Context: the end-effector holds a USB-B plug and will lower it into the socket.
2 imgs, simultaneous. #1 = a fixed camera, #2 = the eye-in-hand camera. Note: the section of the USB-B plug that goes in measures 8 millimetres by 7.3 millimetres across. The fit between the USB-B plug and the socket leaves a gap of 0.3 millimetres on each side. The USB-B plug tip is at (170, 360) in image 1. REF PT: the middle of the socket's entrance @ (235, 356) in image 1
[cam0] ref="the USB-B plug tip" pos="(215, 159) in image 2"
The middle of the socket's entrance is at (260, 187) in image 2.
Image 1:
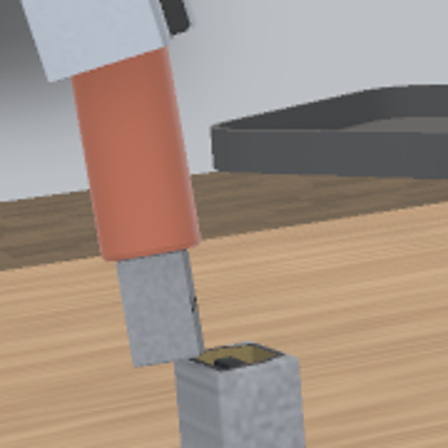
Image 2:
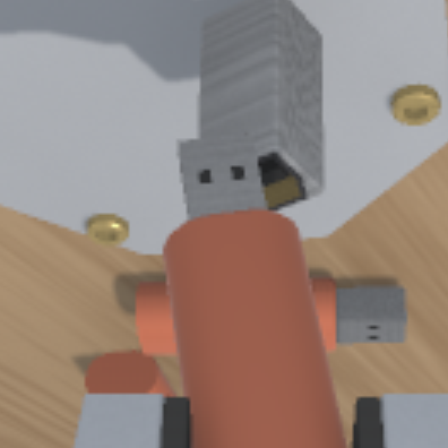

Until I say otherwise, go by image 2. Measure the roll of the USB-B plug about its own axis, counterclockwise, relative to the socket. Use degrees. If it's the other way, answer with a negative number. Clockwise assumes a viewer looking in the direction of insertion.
-34
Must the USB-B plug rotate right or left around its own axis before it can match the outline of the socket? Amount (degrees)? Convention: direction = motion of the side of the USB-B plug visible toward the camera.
34° left
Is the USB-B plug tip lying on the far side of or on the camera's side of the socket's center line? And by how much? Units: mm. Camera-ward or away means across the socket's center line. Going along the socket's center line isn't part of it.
6.6 mm to the camera's side
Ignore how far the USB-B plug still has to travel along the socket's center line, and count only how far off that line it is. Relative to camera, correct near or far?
Far
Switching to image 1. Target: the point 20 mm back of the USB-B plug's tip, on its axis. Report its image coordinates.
(140, 184)
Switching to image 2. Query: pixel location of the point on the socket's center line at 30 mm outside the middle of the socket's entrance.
(259, 424)
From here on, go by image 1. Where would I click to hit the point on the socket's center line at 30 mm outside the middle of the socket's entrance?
(214, 94)
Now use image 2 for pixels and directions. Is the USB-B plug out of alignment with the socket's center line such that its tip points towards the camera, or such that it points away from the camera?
Away
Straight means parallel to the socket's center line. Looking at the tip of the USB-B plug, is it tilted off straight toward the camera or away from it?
Away
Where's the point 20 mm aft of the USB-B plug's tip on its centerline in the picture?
(242, 304)
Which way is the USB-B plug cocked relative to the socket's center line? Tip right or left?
Left
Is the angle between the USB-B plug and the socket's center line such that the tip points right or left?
Left
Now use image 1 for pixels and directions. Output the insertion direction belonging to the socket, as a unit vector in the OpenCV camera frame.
[0.09, 0.99, 0.13]
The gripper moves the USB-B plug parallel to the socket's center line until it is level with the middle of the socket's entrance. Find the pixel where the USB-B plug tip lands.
(171, 369)
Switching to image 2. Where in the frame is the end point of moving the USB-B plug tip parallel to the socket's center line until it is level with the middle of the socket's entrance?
(215, 150)
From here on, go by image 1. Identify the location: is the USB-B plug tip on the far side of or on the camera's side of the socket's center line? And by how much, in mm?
4.1 mm to the camera's side
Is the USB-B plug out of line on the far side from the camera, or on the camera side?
On the camera side, 4.1 mm.
